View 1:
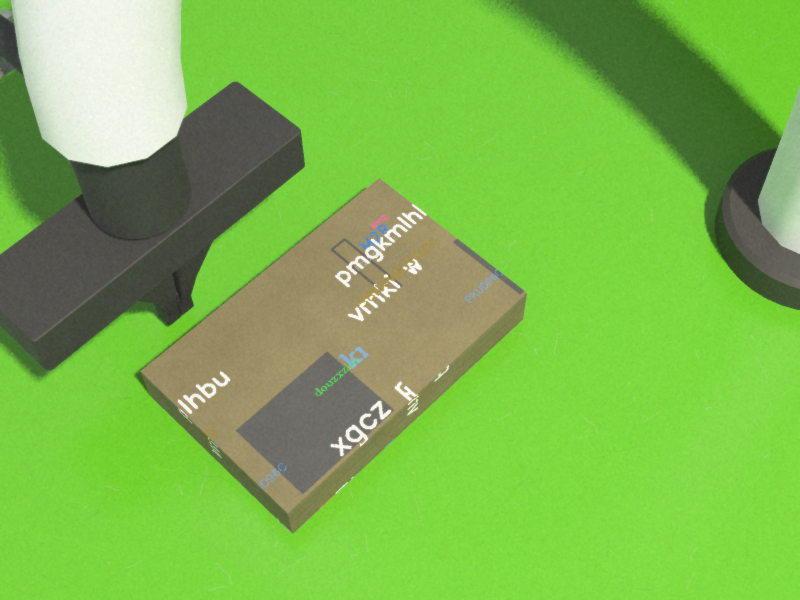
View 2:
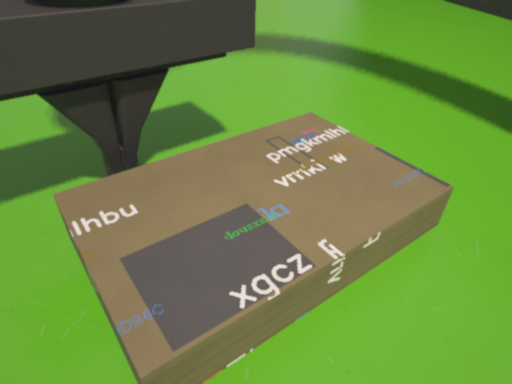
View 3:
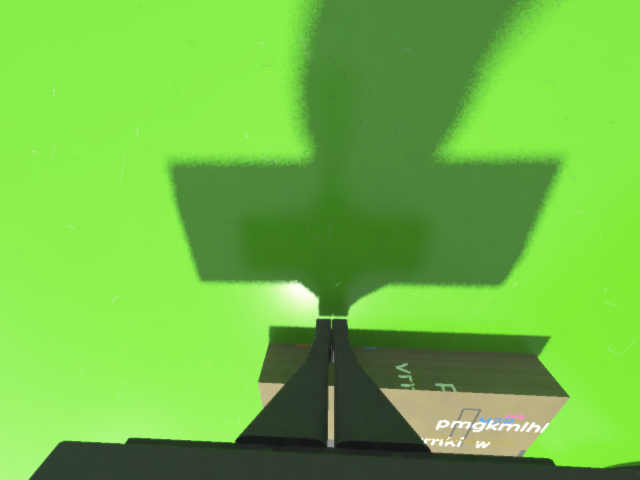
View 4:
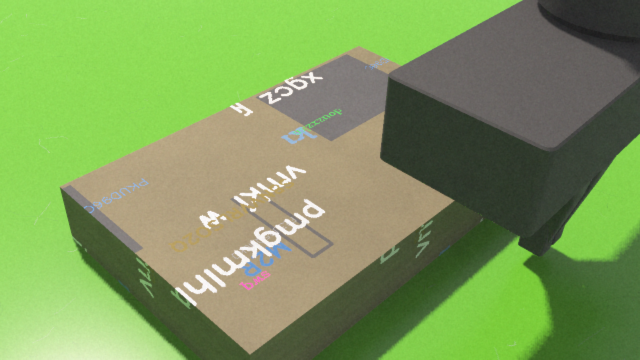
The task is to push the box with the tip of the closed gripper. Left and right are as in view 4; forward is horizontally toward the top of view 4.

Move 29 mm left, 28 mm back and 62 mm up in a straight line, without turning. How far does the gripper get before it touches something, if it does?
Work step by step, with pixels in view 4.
Path of the gripper's tip: (539, 240) to (510, 140)
Height above the table: 6 mm to 68 mm
Nothing is in the way.
Answer: All the way
